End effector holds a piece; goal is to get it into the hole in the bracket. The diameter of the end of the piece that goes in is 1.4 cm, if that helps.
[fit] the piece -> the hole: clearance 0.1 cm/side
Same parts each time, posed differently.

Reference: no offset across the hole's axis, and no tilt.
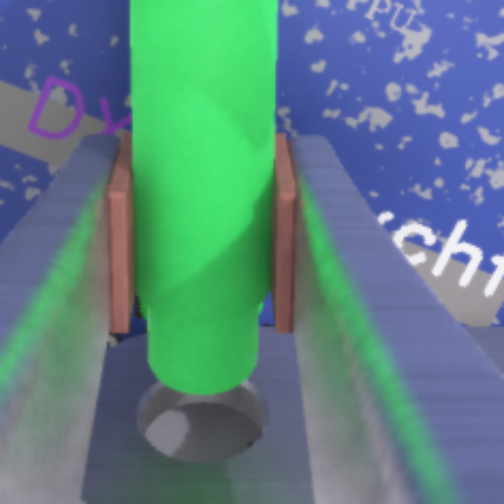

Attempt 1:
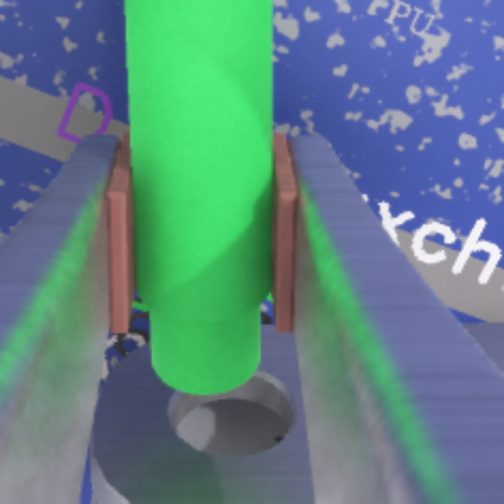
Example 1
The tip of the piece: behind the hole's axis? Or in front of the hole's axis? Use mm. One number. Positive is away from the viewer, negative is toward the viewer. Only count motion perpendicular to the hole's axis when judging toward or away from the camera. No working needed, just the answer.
-2.7
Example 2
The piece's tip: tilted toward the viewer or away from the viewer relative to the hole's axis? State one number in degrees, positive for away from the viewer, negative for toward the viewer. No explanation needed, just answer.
0
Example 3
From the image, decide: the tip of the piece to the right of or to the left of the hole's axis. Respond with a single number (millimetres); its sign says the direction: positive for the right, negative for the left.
-3.4

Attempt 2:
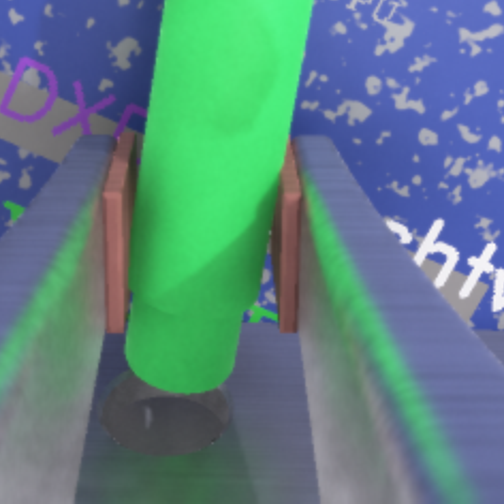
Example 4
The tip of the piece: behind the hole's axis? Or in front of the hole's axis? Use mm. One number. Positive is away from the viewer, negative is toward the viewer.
1.5
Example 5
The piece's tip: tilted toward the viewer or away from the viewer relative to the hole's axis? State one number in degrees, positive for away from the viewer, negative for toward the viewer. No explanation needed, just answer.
-1
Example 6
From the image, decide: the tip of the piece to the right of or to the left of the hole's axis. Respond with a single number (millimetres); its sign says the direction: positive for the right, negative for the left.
1.4

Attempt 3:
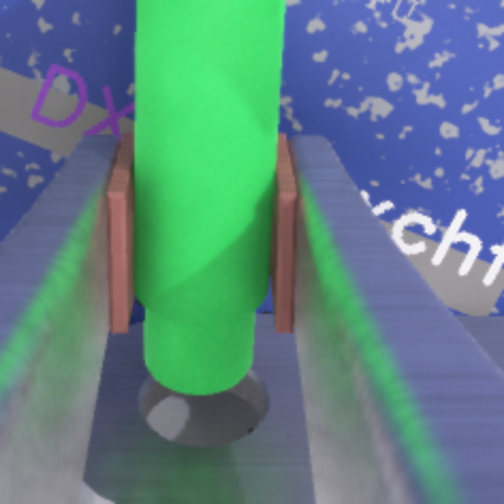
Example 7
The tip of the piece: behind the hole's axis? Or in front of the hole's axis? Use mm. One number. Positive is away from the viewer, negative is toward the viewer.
-0.5
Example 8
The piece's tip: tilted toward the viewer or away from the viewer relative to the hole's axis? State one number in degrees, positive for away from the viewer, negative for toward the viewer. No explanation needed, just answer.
2
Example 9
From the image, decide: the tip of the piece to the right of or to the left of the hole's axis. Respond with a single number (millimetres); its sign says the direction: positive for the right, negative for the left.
-0.7

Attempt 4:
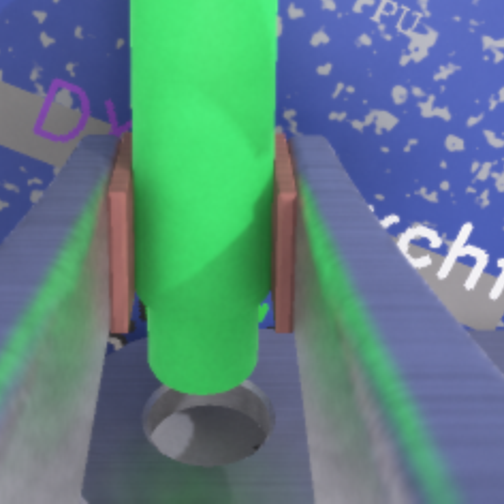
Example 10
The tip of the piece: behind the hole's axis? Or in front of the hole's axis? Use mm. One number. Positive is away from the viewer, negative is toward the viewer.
0.3
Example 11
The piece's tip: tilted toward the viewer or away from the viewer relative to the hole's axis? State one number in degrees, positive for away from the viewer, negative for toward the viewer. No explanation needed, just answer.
0
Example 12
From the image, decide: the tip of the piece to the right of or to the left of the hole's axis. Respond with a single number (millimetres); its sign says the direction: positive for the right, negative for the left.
-0.8

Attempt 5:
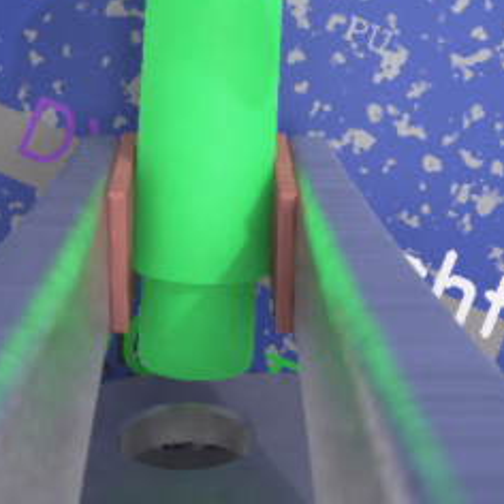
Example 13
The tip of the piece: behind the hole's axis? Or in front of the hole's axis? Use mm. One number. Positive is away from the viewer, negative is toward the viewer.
-1.6
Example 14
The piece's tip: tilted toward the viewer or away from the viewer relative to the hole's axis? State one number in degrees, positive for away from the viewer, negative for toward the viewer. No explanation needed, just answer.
-3
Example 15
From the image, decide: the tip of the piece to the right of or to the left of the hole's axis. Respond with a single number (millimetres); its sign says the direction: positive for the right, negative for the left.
1.0

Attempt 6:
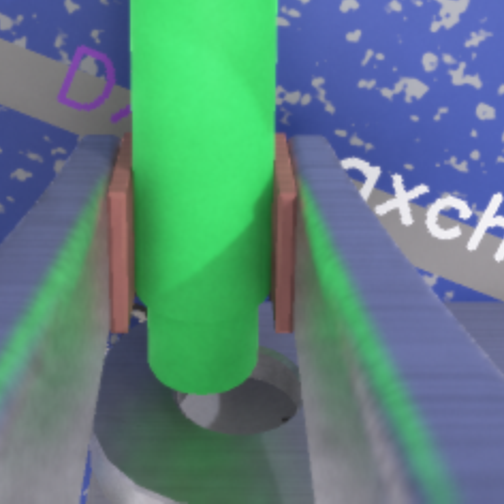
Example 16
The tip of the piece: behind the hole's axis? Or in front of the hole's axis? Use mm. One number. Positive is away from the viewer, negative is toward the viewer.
1.1
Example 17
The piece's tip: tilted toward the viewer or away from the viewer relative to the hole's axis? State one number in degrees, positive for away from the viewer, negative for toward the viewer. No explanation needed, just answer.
0
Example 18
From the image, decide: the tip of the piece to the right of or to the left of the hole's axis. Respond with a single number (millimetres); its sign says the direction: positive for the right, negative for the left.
-4.6
